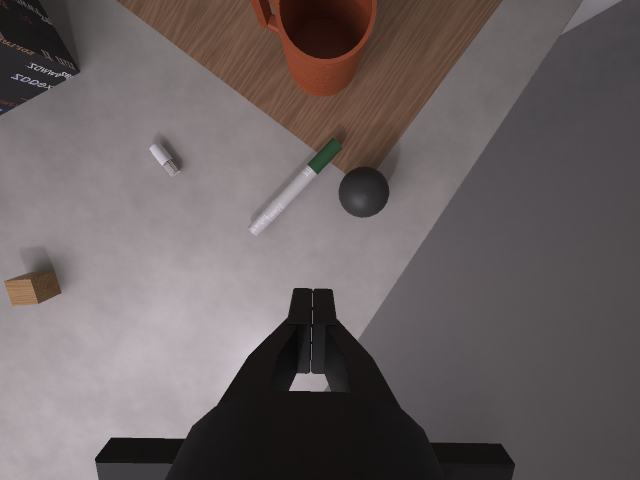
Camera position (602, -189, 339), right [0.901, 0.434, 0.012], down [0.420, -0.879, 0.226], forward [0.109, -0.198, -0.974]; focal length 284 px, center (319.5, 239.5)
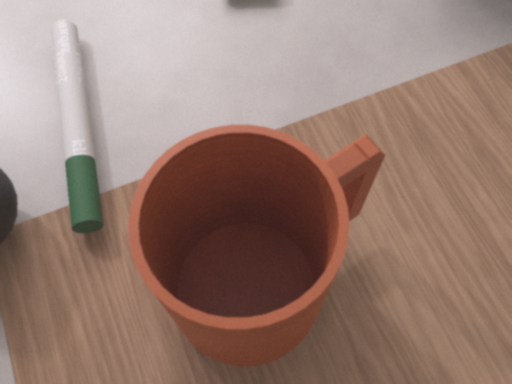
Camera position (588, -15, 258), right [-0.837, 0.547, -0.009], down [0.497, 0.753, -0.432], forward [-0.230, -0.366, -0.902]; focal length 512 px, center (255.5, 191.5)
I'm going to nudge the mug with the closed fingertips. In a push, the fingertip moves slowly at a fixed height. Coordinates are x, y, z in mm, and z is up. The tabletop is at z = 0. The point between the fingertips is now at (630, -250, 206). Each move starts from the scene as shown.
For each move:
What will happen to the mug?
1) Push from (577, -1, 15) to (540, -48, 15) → It slides, and turns counterclockwise by about 30° (seen from above).
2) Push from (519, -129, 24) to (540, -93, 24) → It slides along with almost no turn.
